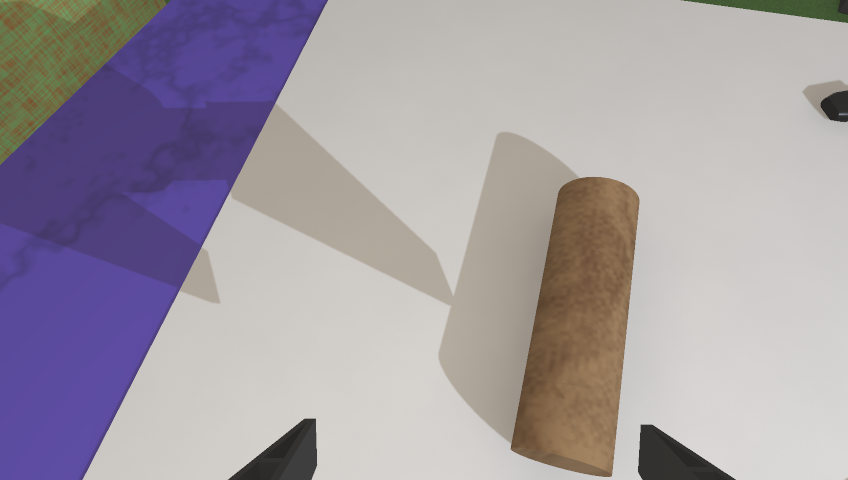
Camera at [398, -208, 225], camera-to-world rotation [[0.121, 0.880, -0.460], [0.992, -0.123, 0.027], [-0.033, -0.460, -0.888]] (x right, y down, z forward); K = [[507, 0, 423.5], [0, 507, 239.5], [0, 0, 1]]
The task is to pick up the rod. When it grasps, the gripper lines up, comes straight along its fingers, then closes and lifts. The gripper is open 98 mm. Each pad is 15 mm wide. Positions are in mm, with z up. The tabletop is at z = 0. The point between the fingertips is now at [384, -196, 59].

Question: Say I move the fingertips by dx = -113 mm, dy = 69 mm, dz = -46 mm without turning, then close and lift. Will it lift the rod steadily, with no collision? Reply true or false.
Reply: true
